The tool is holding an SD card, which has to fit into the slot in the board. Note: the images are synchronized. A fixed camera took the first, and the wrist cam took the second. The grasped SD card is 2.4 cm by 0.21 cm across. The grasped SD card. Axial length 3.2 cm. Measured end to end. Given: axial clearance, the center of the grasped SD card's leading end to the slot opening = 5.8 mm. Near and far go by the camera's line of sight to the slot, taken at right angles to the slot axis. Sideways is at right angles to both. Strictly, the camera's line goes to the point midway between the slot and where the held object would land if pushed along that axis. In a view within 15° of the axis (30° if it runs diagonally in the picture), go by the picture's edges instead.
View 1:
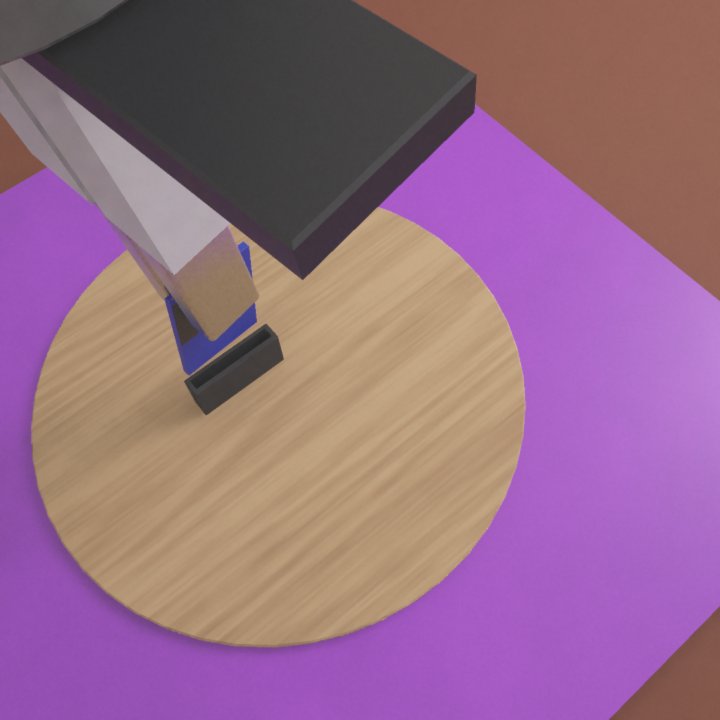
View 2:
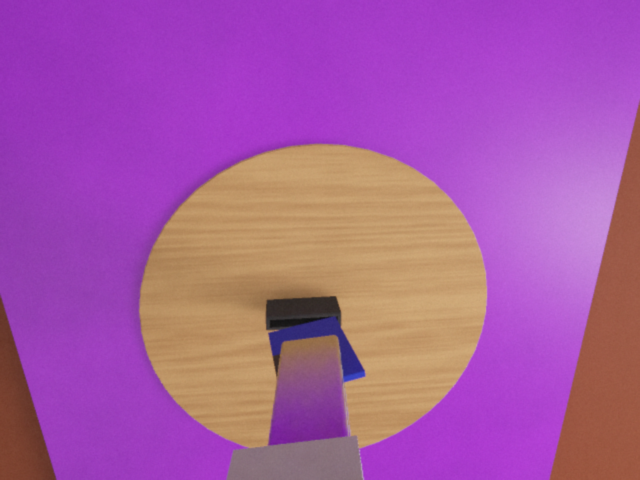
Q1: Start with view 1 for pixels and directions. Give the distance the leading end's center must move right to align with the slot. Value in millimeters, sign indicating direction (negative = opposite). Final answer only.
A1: 1.3
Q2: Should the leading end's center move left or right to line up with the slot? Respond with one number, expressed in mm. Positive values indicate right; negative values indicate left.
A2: 1.3
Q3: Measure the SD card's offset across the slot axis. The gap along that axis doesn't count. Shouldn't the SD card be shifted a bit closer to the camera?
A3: Yes
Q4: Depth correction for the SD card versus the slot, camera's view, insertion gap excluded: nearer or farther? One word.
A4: nearer
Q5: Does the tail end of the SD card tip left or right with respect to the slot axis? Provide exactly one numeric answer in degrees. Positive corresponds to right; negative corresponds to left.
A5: 7
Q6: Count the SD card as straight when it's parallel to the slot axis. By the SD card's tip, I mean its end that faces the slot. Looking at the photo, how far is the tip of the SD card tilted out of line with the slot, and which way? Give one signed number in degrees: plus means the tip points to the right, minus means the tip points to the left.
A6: -7°
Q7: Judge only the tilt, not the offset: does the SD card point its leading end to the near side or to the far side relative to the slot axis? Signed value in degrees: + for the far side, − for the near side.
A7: -3
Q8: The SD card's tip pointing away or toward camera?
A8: toward
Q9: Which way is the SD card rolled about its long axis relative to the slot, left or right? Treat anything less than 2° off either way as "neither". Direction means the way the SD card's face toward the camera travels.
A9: right
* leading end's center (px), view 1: [221, 346]
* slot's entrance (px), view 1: [231, 358]
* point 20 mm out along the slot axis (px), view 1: [216, 321]
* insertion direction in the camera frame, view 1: [0.03, 0.45, 0.89]
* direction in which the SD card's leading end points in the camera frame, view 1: [-0.05, 0.53, 0.85]
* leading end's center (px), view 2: [302, 326]
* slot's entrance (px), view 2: [304, 322]
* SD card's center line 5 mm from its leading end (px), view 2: [305, 334]
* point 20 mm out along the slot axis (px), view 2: [308, 354]
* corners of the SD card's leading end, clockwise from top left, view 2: [267, 332], [334, 316], [335, 321], [269, 337]
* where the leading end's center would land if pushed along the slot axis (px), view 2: [301, 318]
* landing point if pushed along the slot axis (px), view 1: [225, 356]
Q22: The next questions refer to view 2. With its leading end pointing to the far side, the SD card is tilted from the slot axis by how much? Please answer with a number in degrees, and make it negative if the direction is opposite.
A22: 0
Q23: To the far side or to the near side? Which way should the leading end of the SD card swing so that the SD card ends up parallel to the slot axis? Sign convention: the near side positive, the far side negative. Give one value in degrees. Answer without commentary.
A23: 0
